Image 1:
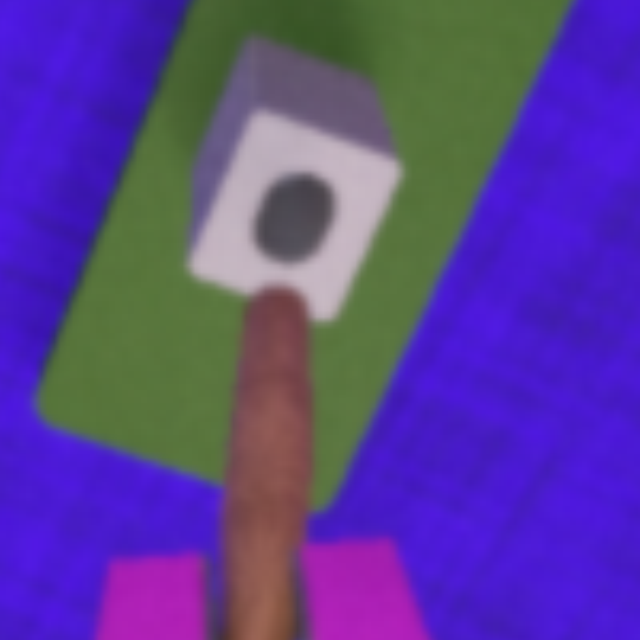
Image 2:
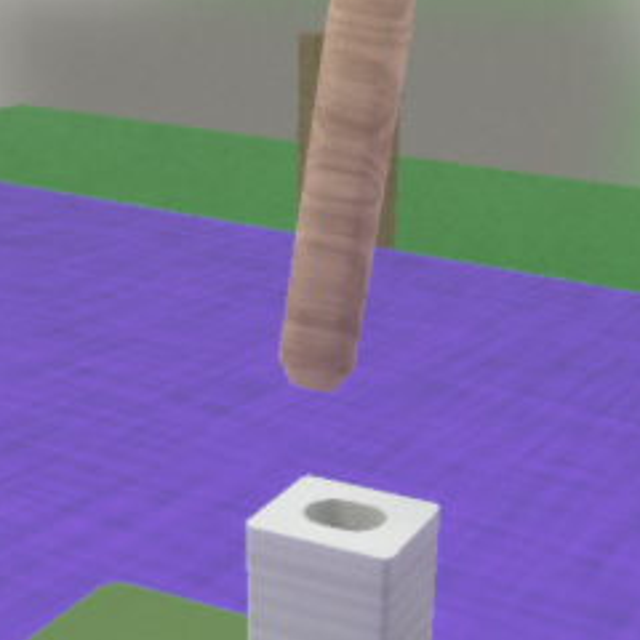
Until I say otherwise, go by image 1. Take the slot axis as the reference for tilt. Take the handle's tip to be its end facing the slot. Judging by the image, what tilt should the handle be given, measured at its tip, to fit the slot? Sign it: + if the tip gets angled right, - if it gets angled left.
-2°

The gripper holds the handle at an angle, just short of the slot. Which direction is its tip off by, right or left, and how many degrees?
Right, 2 degrees

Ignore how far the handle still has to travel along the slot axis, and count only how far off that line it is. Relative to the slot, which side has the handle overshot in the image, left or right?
Left

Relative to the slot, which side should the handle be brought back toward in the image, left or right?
Right

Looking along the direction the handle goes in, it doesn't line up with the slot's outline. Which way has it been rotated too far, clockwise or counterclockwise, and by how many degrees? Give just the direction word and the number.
counterclockwise 14

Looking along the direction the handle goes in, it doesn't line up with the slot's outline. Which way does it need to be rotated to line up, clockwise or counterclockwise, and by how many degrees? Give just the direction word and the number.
clockwise 14

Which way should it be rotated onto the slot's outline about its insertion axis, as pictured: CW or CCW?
CW

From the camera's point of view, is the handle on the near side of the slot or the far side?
The far side.

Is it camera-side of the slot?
No.

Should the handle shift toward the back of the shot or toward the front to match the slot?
Toward the front

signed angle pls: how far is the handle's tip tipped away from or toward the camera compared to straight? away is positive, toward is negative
+8°

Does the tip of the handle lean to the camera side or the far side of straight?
It leans to the far side, by 8°.
